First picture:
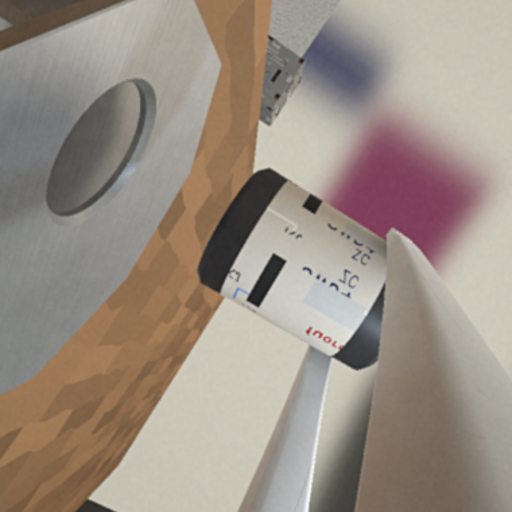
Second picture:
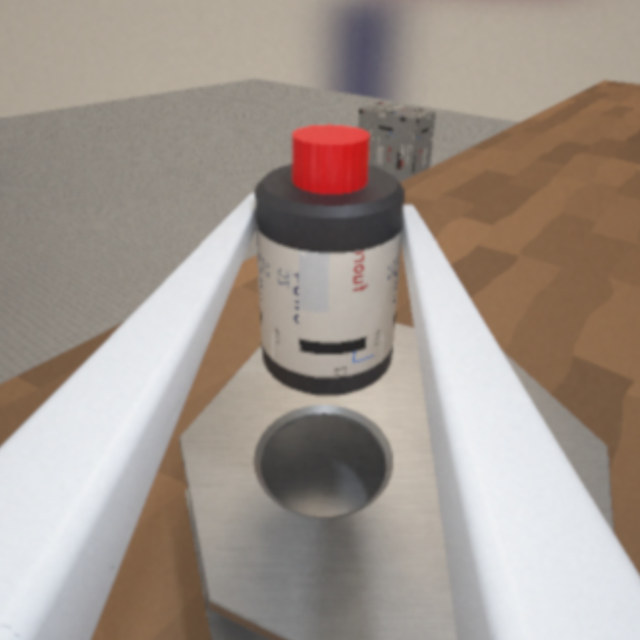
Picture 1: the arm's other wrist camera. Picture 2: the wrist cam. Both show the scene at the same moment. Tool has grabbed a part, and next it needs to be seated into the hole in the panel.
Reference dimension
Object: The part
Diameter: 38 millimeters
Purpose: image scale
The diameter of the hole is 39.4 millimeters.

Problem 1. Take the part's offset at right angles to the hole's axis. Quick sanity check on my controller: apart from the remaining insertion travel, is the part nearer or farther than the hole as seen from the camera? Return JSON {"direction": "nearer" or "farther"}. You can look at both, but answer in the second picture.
{"direction": "farther"}
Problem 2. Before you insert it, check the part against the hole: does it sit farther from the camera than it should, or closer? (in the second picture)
Farther
